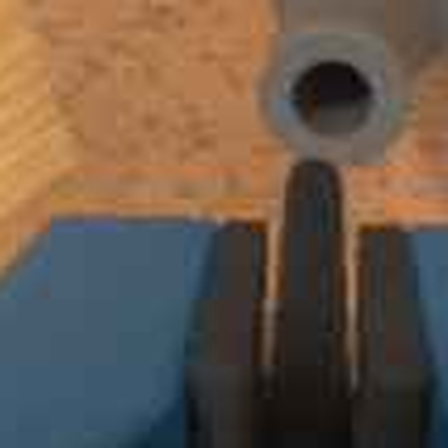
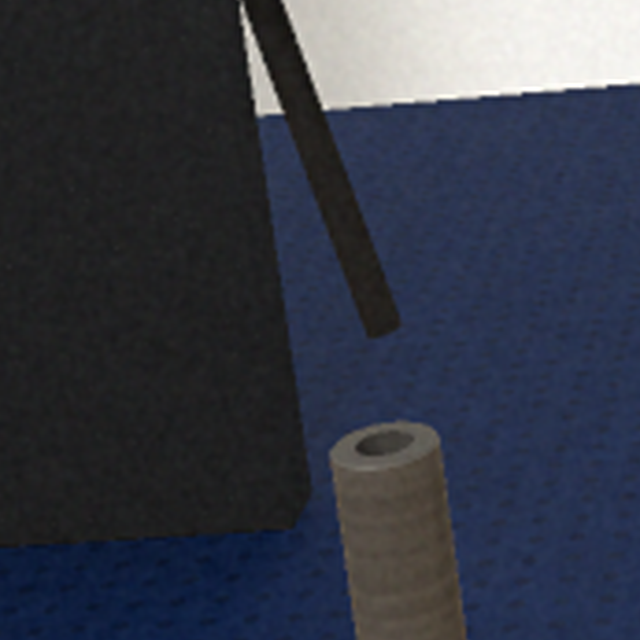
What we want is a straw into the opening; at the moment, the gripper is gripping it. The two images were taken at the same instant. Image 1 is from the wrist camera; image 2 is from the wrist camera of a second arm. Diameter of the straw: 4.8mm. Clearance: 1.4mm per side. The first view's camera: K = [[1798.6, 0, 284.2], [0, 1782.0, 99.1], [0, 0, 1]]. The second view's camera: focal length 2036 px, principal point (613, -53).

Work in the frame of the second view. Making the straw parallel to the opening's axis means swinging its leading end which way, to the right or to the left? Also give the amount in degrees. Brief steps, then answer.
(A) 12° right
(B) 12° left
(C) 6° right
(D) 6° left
Leading end at (384, 329)
30 mm back along its center line: (305, 117)
If it were straight, that would be at (353, 105)
The difference has a component of 48.9 px to the left
At about 8.05 px/mm, that's 48.9 / 8.05 = 6.1 mm
Its rear end leans asin(6.1 / 30) = 12° that way, so its leading end points to the right
Answer: B
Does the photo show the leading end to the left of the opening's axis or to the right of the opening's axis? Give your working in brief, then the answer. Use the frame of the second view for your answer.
Leading end at (384, 329), opening at (384, 443)
Gap along the axis ≈ 14.7 mm
Pushed straight in, it lands at (399, 435)
Its miss has a component of 15.8 px to the right
Scale that way ≈ 7.82 px/mm
Offset = 15.8 / 7.82 = 2.0 mm
Answer: right
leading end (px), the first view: (314, 185)
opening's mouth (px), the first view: (332, 99)
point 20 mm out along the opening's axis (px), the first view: (305, 180)
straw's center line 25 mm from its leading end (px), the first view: (312, 260)
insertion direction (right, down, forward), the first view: [0.13, -0.33, 0.93]
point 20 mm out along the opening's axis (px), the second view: (363, 296)
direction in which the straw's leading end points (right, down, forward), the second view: [0.31, 0.93, 0.21]
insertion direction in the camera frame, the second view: [0.11, 0.98, 0.17]
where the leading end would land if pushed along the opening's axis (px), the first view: (333, 125)
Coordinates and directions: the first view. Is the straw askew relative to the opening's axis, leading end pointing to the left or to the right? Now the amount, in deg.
3° left
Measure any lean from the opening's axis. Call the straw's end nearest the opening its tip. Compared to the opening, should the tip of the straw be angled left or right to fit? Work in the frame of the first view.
Right.
